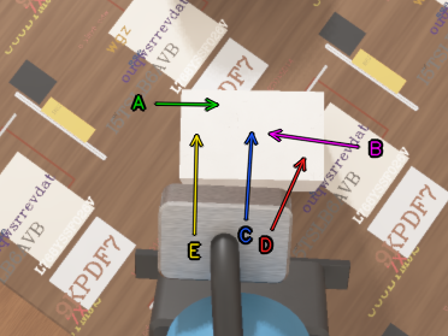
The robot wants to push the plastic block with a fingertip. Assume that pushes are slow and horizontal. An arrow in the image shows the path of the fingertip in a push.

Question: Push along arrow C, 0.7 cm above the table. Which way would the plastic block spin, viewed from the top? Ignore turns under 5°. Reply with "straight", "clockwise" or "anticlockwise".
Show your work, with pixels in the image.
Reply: The push goes from (246, 219) to (251, 133).
In the image, it goes mostly up.
The center of mass is at (251, 143). Projected to the push's height, it's at (250, 149).
The push's line passes through the center of mass.
Pushing up, through the center of mass, slides it with almost no turn.
Answer: straight
